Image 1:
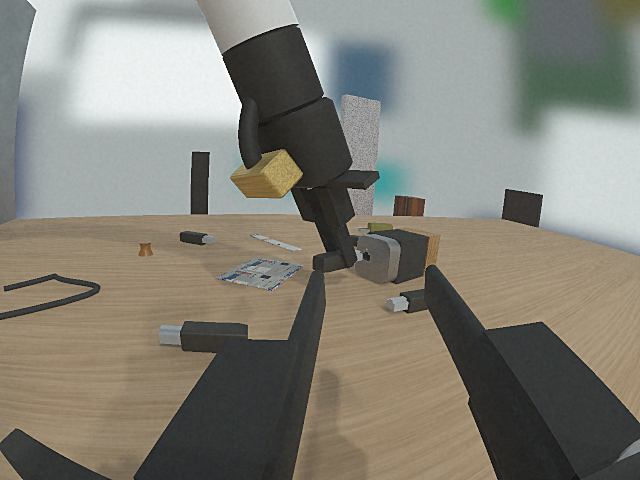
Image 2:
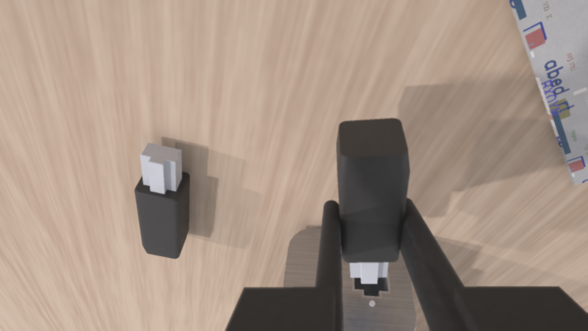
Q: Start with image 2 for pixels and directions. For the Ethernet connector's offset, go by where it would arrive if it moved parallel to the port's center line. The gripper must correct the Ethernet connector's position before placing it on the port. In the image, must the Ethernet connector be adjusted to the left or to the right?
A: To the right
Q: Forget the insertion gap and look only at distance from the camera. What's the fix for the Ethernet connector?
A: Move it away from the camera.
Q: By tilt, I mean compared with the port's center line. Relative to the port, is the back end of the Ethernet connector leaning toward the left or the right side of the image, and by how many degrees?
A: Toward the left side, 4.6 degrees
